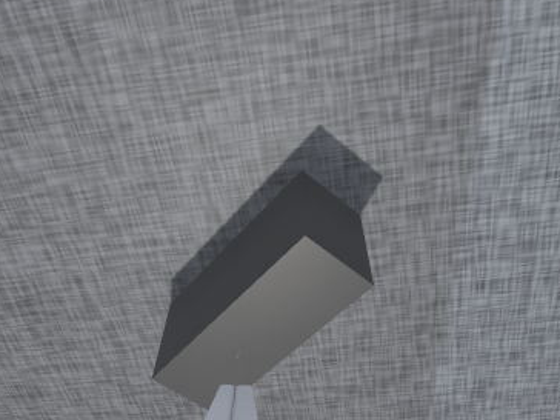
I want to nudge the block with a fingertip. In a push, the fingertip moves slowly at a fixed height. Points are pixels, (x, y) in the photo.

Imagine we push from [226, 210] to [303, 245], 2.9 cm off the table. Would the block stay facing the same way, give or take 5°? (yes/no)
no

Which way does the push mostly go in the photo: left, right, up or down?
right
